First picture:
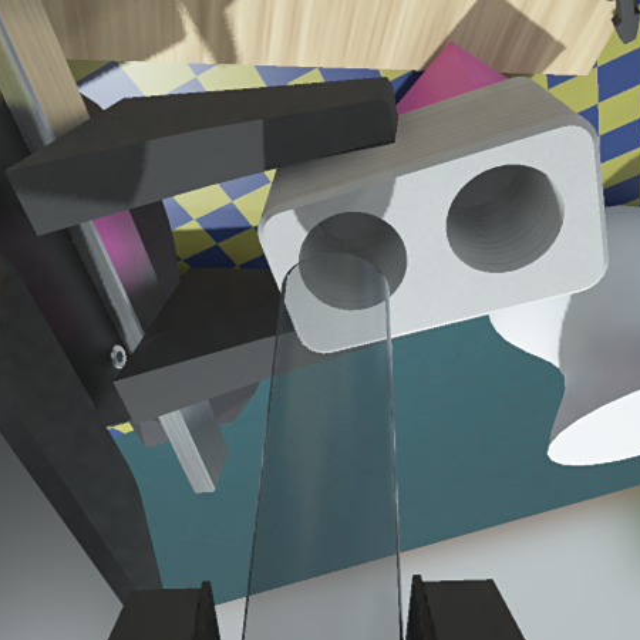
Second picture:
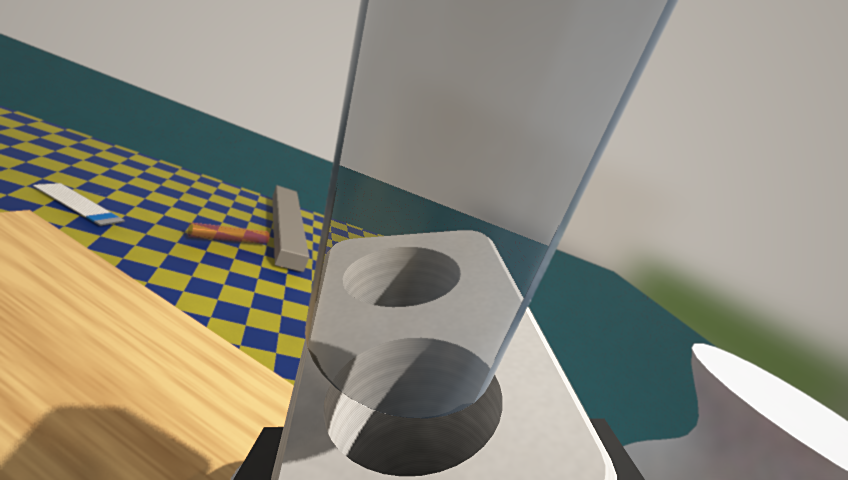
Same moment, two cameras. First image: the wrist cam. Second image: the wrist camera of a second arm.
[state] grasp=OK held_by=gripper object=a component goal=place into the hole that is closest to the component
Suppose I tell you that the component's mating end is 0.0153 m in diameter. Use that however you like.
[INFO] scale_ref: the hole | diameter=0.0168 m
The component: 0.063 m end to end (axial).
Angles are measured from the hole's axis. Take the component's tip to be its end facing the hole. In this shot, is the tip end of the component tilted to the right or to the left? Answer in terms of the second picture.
It's tilted to the left.
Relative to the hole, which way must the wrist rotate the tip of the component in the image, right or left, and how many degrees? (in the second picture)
Right, 17 degrees
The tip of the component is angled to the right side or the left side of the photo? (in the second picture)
It is angled to the left side.
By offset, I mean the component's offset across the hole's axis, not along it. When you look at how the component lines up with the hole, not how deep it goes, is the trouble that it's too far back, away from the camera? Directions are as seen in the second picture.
No
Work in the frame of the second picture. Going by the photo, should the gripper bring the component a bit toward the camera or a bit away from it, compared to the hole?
A bit away from the camera, 2 mm.
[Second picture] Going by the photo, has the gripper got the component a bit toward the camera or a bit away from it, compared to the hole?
A bit toward the camera, 2 mm.
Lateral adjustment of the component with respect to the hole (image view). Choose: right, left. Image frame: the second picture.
Right
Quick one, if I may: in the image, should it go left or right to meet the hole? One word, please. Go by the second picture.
right
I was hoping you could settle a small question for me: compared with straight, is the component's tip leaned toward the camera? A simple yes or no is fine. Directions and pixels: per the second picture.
No
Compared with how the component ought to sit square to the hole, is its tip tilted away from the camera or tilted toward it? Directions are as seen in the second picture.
Away from the camera
